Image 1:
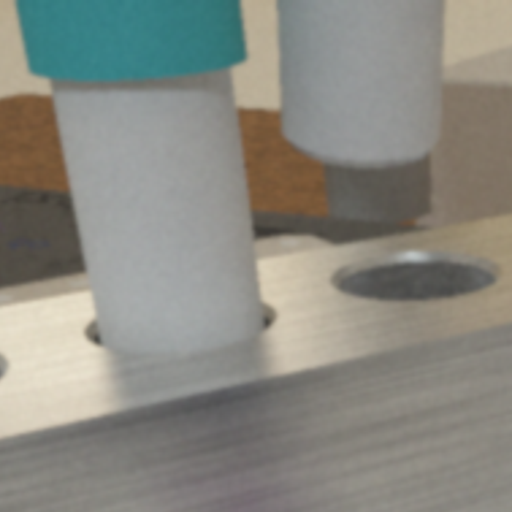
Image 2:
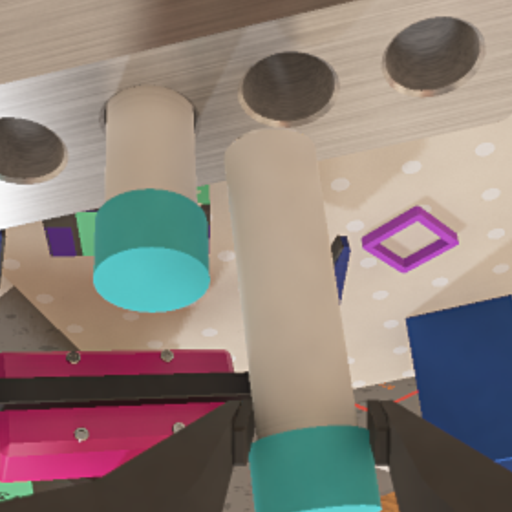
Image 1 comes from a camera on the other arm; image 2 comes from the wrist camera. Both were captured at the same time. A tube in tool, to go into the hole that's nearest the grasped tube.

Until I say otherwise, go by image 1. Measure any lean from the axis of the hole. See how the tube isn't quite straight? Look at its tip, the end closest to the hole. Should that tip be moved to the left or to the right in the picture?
Right
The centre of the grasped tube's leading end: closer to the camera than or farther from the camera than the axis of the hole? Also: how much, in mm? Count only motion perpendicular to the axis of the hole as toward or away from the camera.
1 mm closer
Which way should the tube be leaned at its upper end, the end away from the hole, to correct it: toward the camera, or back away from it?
Back away from it
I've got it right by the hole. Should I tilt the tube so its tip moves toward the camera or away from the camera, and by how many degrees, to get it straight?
Tip toward the camera, 10°
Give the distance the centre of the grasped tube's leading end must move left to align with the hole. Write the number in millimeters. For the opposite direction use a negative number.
-5
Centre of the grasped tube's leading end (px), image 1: [361, 140]
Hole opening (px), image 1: [416, 275]
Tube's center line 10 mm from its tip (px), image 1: [361, 38]
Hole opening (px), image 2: [289, 91]
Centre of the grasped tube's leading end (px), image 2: [269, 149]
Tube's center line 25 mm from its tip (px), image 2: [287, 281]
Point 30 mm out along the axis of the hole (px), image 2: [303, 221]
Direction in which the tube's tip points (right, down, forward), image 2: [-0.13, -0.94, 0.31]
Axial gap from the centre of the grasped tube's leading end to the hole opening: 14 mm
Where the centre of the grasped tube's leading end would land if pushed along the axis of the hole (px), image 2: [263, 90]
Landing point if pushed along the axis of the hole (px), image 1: [373, 279]
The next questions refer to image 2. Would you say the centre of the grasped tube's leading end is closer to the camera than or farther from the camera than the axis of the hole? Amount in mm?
1 mm closer
